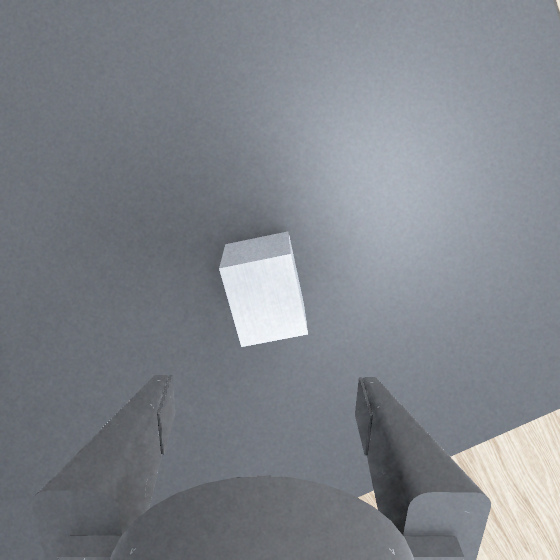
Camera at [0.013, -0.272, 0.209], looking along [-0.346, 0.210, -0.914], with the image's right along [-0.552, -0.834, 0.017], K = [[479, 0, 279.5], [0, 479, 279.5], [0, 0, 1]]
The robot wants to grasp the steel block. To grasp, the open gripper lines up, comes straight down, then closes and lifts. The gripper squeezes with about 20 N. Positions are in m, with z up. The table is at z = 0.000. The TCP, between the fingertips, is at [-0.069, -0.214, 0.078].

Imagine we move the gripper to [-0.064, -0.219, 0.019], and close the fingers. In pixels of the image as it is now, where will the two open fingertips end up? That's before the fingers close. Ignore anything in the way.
[198, 296] and [336, 298]

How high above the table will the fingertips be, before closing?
0.019 m

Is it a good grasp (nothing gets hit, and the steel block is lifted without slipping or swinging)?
Yes.

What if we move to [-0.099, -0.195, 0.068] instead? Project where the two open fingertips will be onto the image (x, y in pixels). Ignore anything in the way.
[188, 453] and [347, 454]

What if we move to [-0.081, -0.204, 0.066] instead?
[176, 408] and [341, 409]
